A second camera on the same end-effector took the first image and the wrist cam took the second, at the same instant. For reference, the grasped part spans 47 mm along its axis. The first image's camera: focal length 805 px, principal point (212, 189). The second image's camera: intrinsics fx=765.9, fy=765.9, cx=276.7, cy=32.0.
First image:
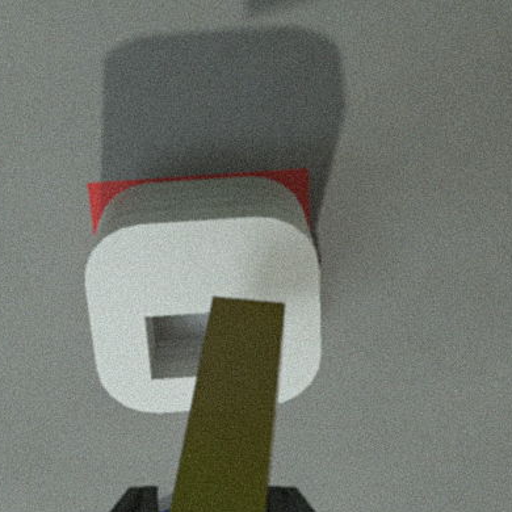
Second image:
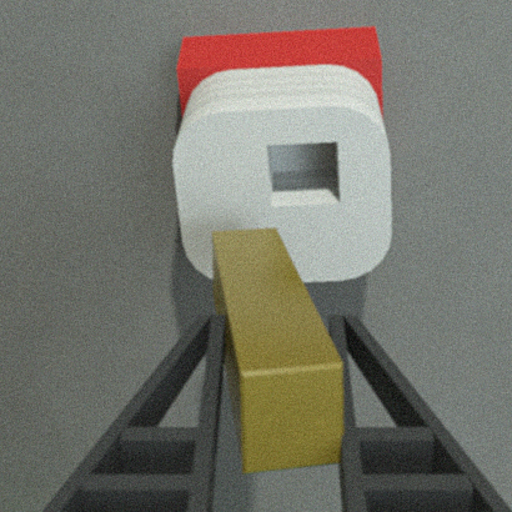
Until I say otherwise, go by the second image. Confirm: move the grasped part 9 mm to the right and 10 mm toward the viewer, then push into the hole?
Not yet. Swing the grasped part's back end 9° to the left and 18° away from the viewer, pivoting on its tip. Roll it 4° anticlockwise, as seen from its back end. Then make that move, and push it straight in.
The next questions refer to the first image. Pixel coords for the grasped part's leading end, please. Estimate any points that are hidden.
(248, 322)
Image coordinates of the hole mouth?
(184, 346)
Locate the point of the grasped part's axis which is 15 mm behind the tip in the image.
(236, 408)
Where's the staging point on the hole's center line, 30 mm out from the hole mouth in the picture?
(180, 476)
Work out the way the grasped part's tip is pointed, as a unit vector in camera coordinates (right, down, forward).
[0.14, -0.62, 0.77]
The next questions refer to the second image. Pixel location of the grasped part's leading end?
(244, 260)
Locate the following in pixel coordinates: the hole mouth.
(304, 174)
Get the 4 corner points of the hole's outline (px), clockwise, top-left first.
(266, 145), (337, 141), (340, 203), (271, 206)
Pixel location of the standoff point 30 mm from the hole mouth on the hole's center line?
(307, 292)
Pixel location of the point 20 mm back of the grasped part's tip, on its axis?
(259, 310)
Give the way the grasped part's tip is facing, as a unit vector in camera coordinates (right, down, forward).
[-0.14, -0.04, 0.99]
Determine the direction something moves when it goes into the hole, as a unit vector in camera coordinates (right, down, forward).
[0.02, -0.34, 0.94]
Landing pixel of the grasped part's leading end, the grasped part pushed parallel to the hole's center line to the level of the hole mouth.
(247, 225)
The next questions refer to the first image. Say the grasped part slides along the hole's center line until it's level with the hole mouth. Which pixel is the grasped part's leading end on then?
(245, 290)
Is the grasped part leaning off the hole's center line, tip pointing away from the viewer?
no
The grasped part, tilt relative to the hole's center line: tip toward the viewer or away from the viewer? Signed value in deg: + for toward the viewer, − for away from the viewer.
17
